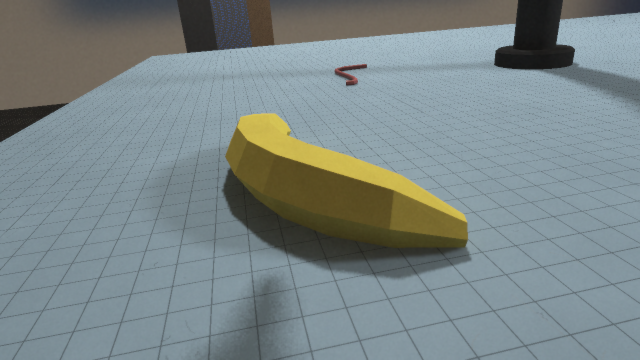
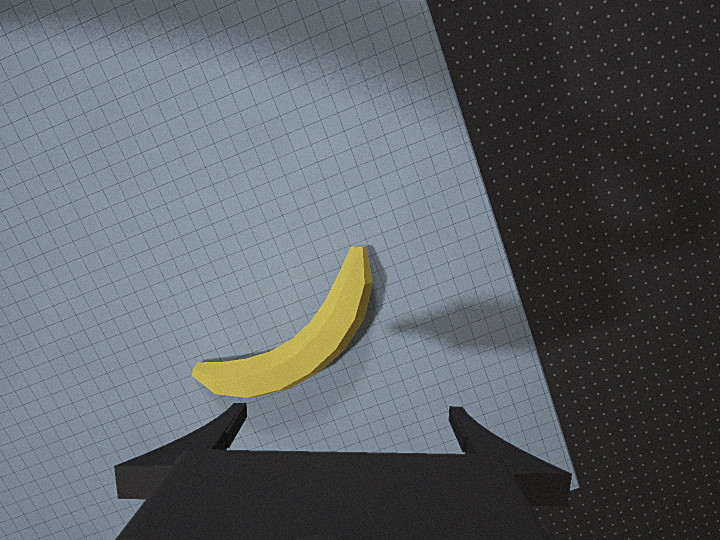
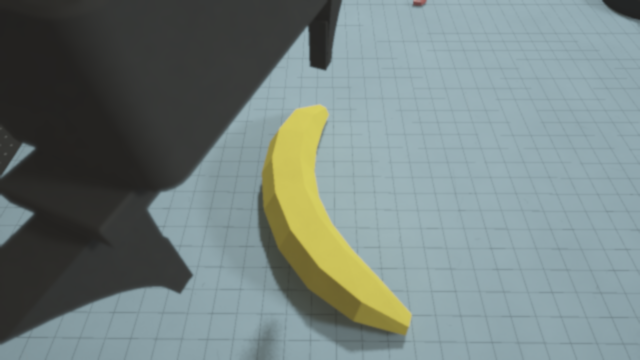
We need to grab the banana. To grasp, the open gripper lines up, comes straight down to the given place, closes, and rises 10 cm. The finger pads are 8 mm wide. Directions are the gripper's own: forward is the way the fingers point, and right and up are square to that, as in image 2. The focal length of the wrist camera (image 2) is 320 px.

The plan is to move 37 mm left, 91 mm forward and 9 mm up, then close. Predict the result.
It slips out of the fingers as they lift.

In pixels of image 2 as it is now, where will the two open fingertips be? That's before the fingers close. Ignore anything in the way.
(240, 329) and (370, 331)

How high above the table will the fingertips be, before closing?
20 mm

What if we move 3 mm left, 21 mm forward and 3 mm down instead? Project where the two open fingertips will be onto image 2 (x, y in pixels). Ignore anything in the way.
(254, 391) and (432, 394)

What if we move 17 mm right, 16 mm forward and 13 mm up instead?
(287, 371) and (472, 374)
